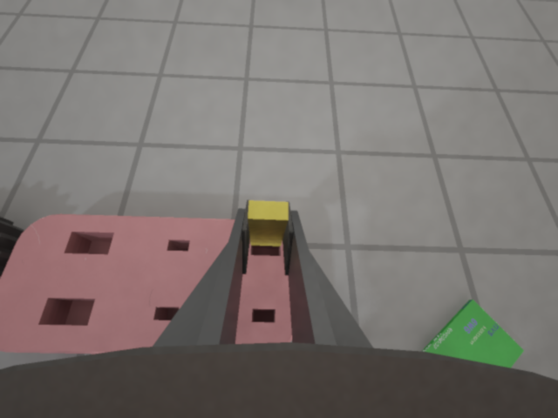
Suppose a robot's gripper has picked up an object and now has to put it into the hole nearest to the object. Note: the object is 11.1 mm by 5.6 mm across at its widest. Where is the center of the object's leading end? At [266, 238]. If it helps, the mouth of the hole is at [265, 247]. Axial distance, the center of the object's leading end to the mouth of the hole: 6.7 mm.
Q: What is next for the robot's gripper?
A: Move the object 0.0018 m to the near side. Then push it straight in.

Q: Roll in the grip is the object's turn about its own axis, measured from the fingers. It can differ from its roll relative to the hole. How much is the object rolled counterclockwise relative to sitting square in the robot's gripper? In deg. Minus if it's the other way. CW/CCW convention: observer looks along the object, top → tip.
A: 0
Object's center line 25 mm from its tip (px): [268, 211]
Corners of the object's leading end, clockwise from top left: [251, 230], [280, 231], [280, 246], [250, 245]
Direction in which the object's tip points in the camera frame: [-0.05, 0.40, 0.91]
